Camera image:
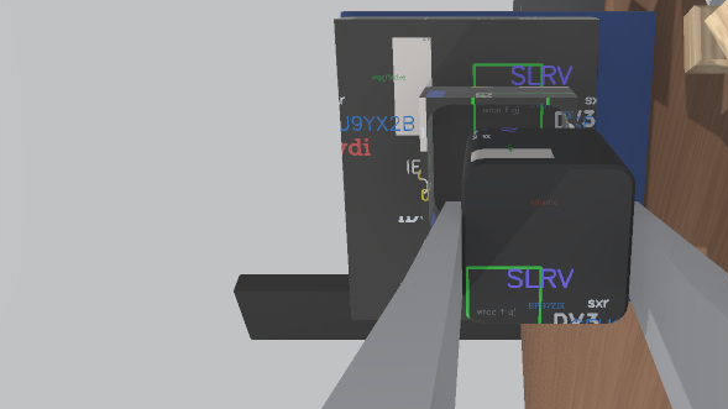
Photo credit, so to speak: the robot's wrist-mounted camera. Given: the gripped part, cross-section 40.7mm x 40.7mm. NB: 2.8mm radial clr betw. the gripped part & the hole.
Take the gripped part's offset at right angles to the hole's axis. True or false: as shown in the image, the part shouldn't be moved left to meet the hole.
False

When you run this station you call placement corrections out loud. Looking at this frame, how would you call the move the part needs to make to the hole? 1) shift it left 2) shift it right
1

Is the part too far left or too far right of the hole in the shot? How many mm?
Right, 10.3 mm

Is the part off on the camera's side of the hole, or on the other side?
the other side

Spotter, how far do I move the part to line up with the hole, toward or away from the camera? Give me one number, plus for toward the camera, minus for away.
+2.4 mm
